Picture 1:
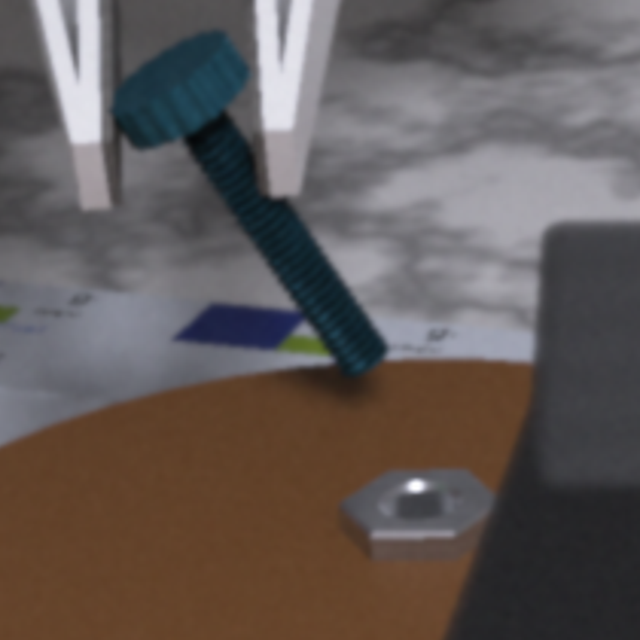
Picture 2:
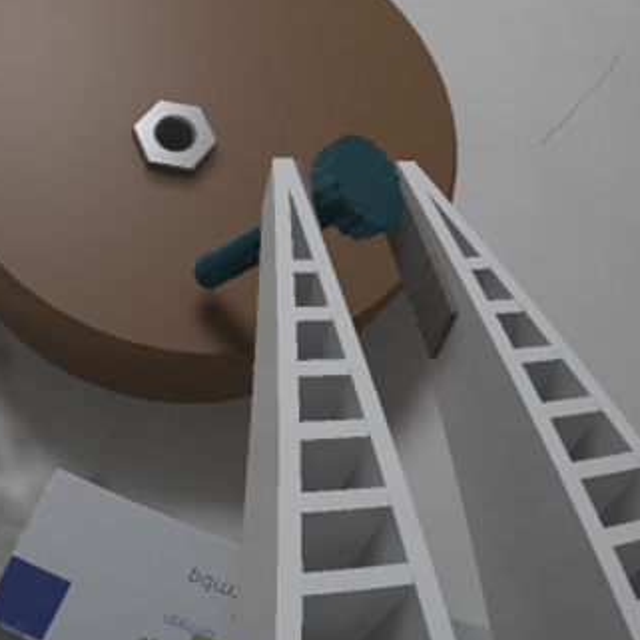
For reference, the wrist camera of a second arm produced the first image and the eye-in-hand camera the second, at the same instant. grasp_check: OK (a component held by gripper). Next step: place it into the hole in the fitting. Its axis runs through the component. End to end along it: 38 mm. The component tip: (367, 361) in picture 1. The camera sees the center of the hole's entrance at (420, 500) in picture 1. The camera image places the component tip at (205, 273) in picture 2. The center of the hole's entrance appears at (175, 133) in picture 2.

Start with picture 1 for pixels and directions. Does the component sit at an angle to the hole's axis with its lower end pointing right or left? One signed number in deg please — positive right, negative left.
+28

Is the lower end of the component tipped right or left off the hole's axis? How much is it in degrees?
Right, 28°

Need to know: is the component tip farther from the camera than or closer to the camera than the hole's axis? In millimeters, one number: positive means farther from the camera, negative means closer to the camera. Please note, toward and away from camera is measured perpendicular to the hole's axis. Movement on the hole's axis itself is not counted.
+29.0

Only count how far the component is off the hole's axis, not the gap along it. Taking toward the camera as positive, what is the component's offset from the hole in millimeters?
-29.0 mm
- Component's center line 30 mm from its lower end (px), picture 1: (211, 136)
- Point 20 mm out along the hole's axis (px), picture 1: (406, 314)
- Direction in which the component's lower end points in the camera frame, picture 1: [0.48, 0.76, 0.44]
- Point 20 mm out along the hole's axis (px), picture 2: (189, 71)
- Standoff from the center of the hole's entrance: 2.4 mm
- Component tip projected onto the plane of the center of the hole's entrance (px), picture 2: (203, 278)
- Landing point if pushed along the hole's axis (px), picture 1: (368, 382)

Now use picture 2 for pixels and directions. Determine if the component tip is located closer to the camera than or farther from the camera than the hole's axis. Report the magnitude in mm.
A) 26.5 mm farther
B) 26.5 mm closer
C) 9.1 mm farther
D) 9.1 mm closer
B

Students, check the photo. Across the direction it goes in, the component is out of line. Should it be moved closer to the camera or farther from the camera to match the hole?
Farther
